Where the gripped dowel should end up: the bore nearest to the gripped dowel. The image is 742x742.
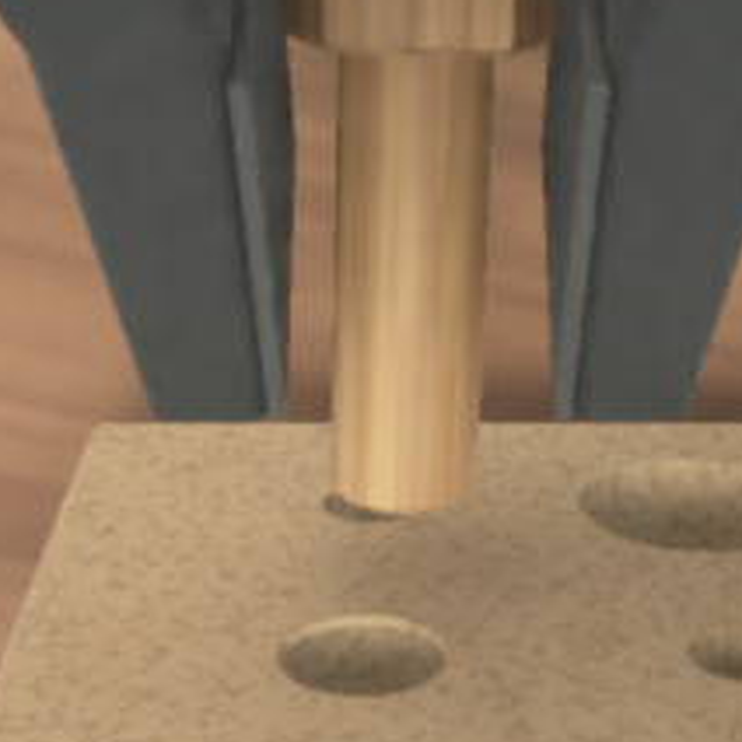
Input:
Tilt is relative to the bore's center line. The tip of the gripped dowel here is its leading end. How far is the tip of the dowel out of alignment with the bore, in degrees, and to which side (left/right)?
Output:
2 degrees, left

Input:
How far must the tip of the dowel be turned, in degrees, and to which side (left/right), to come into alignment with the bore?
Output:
2 degrees, right

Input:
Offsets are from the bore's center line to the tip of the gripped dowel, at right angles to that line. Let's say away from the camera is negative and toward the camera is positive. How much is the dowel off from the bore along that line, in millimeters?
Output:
-1.4 mm

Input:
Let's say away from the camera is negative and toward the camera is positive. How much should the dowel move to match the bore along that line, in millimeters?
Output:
+1.4 mm

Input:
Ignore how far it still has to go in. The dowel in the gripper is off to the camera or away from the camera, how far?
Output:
Away from the camera, 1.4 mm.

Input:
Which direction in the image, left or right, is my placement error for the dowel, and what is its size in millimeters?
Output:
Right, 2.3 mm

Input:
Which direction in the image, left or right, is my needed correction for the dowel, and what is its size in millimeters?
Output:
Left, 2.3 mm

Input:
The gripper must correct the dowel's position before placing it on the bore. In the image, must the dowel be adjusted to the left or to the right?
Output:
To the left
